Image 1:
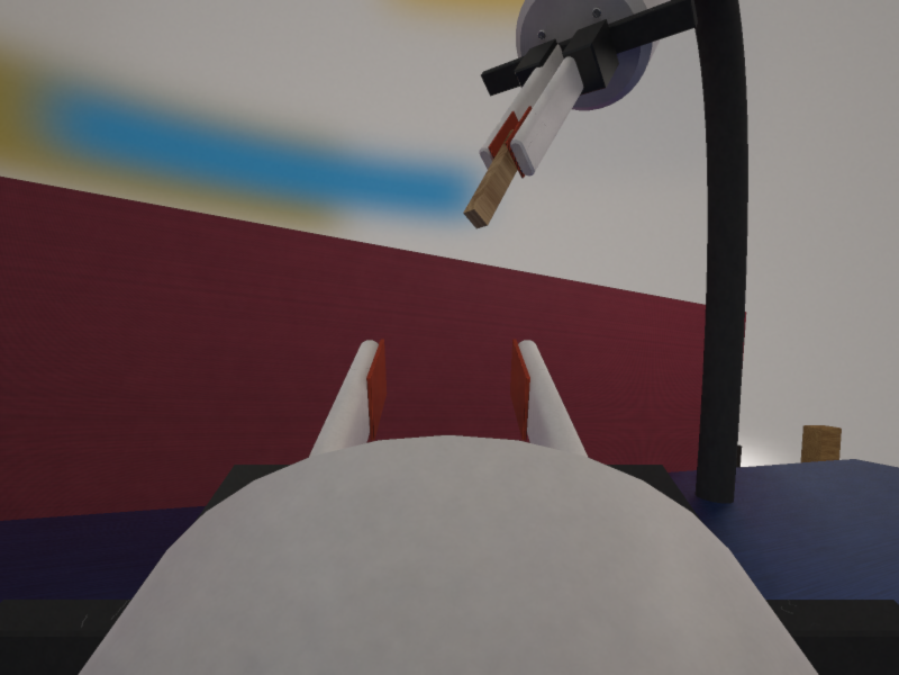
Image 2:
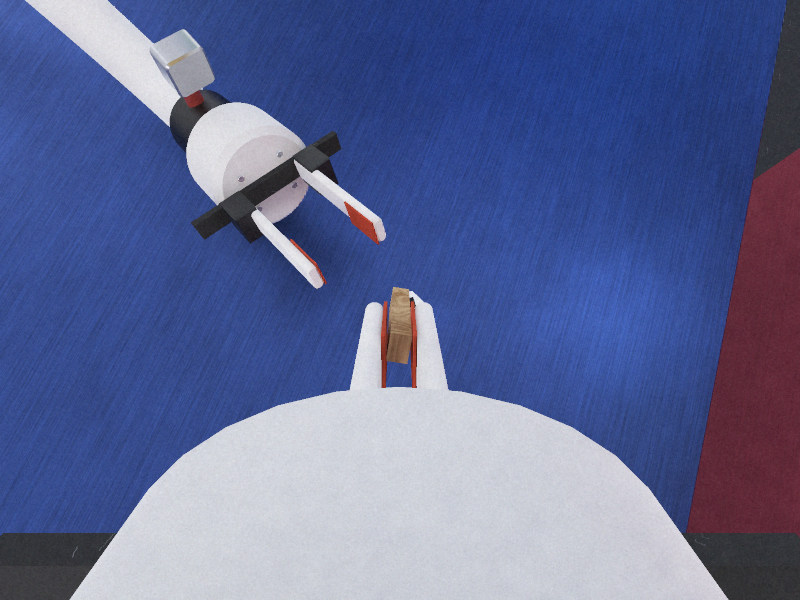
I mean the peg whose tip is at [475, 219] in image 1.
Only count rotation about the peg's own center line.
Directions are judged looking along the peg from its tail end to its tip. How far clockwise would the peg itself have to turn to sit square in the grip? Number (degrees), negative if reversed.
-9

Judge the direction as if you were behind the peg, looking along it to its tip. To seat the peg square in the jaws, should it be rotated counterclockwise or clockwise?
counterclockwise
